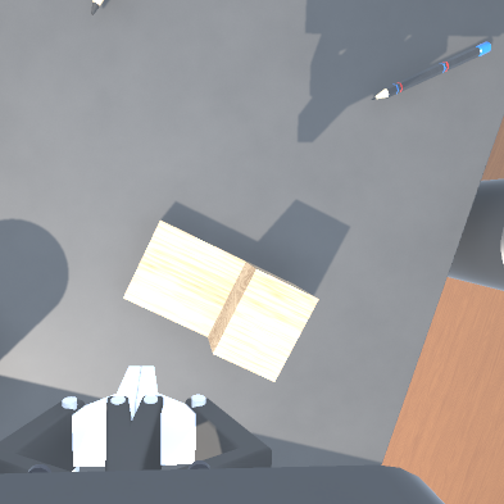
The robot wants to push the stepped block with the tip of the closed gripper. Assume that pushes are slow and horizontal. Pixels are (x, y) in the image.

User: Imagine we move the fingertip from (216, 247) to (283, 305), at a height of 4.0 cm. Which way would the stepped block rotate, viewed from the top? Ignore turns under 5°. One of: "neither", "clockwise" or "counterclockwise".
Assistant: clockwise
